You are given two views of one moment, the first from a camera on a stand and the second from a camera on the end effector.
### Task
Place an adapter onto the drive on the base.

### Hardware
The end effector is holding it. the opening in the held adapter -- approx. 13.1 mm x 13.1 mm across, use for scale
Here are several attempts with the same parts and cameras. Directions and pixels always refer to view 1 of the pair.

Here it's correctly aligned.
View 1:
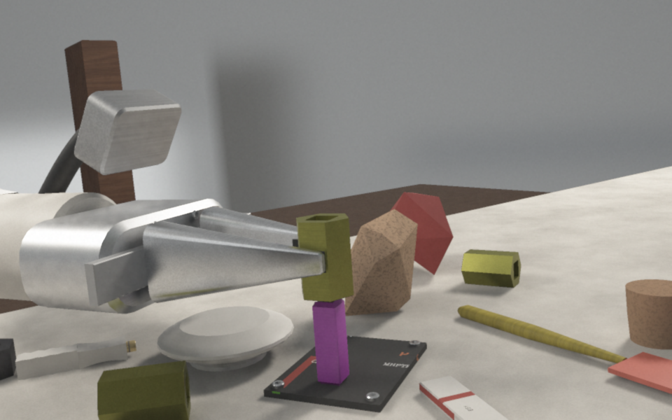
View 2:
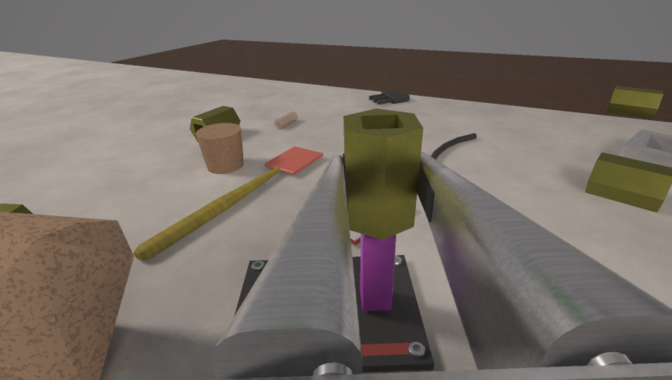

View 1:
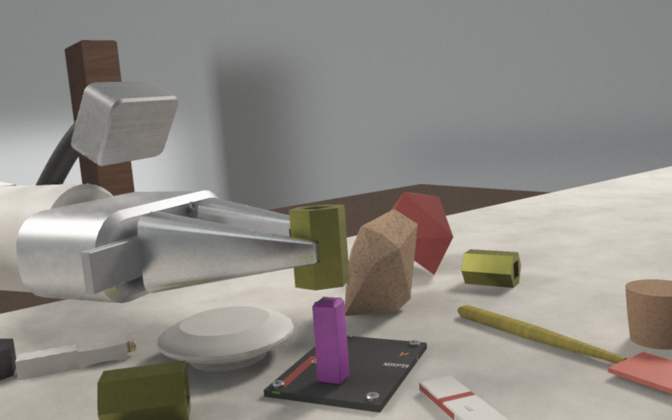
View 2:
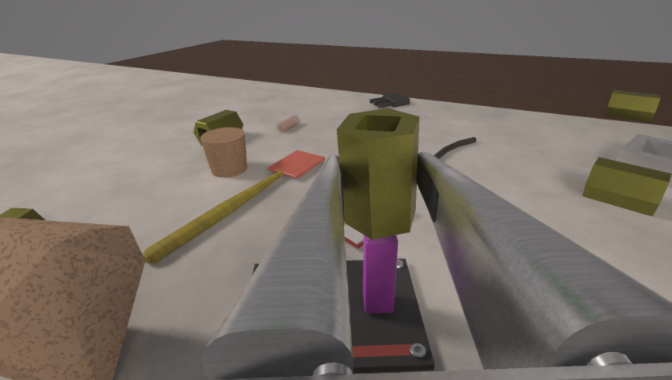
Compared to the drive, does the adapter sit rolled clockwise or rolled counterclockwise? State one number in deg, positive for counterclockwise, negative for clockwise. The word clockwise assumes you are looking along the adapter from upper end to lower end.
-20

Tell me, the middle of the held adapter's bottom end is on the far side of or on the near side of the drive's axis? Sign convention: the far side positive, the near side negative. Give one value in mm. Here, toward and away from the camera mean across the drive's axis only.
1.5

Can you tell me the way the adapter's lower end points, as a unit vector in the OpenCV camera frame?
[0.07, 0.99, 0.09]

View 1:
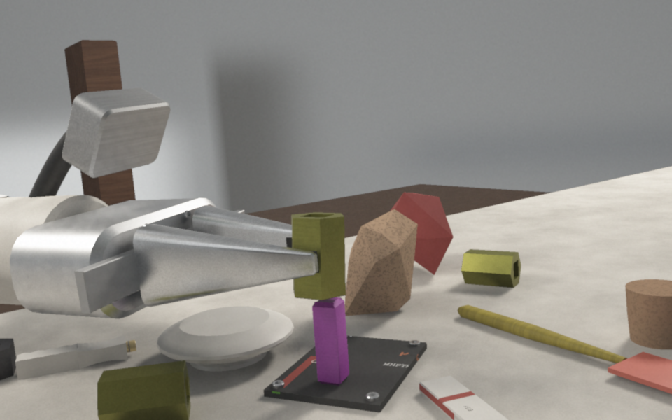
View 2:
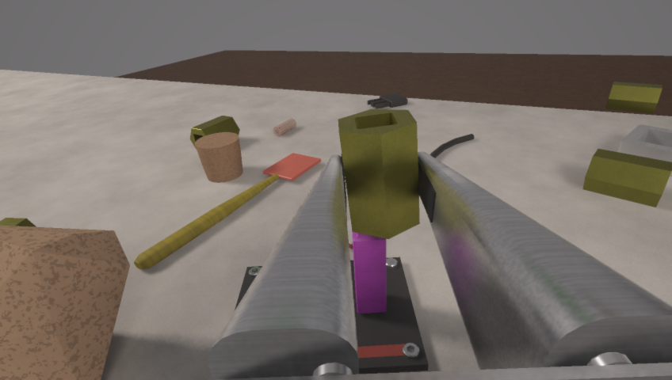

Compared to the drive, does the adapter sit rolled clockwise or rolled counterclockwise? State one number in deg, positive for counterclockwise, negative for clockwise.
0

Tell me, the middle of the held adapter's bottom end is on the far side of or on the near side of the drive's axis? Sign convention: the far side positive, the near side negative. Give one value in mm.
-4.3

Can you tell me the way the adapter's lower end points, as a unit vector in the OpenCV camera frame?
[0.02, 0.99, 0.11]

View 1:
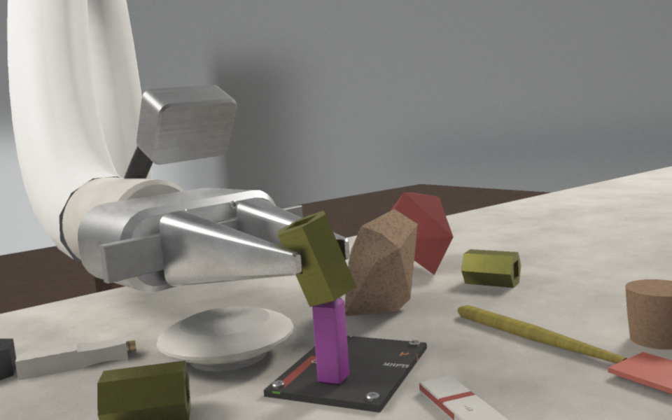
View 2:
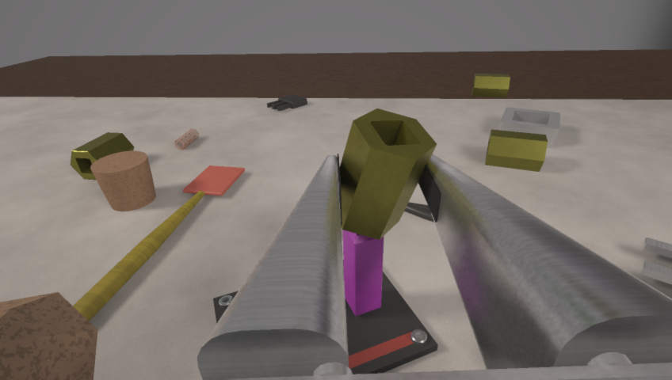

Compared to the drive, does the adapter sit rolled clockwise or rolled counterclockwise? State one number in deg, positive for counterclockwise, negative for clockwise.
-1

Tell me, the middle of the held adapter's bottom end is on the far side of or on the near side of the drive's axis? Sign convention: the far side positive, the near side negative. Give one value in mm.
-3.5

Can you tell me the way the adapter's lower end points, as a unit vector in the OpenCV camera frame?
[0.39, 0.91, 0.15]
